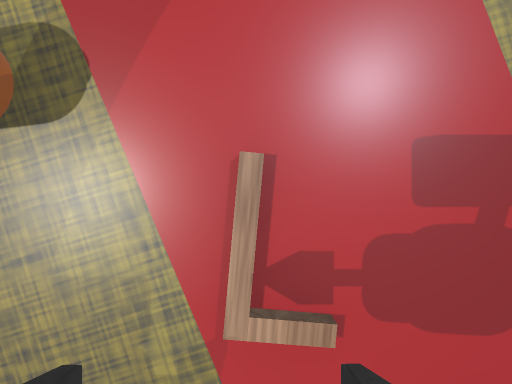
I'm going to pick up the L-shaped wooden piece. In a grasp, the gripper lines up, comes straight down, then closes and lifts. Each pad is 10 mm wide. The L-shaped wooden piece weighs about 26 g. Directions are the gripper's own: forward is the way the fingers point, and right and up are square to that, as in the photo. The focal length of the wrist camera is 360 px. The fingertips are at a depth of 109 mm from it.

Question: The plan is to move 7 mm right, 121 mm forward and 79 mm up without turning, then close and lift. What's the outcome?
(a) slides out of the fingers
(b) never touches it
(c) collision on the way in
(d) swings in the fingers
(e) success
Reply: e
